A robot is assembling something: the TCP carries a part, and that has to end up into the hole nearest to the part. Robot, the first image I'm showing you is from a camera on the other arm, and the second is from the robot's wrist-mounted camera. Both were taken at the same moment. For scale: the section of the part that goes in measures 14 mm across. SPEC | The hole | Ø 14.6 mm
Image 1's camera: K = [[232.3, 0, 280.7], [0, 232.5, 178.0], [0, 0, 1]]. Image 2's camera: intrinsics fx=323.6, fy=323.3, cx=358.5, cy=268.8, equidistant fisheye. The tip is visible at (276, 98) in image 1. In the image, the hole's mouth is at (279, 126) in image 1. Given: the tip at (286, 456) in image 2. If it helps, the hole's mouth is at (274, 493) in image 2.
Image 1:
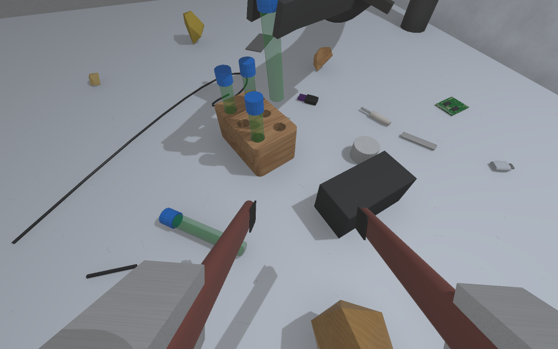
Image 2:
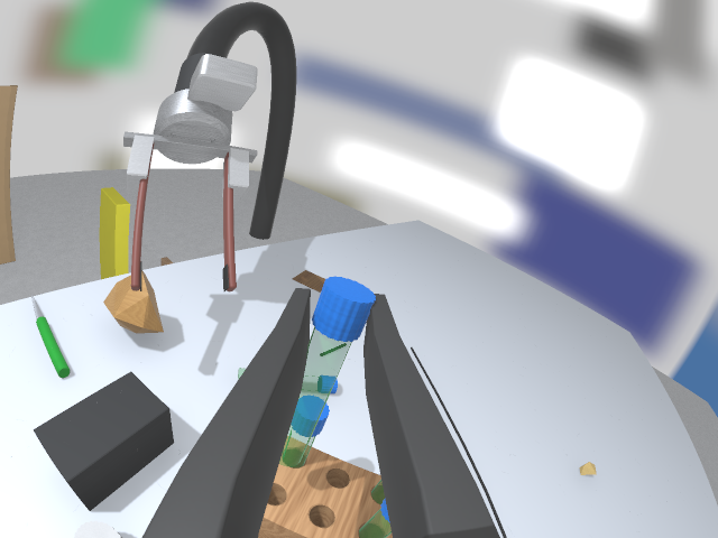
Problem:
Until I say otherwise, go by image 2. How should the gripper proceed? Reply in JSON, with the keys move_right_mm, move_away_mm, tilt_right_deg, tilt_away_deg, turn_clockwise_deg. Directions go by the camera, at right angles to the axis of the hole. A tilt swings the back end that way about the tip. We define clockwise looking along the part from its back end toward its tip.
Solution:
{"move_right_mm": -0.1, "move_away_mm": -3.3, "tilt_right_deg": -1, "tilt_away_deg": -4, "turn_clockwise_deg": 0}
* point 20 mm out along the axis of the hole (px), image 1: (279, 112)
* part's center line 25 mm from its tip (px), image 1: (274, 74)
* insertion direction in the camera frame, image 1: [-0.01, 0.59, 0.81]
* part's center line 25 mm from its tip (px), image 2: (298, 424)
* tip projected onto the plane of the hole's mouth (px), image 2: (275, 488)
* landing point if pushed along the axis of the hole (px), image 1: (277, 127)

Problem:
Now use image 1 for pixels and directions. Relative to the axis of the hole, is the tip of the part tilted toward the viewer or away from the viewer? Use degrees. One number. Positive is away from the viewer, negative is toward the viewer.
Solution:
2

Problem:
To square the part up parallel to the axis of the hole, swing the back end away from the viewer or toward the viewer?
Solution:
away
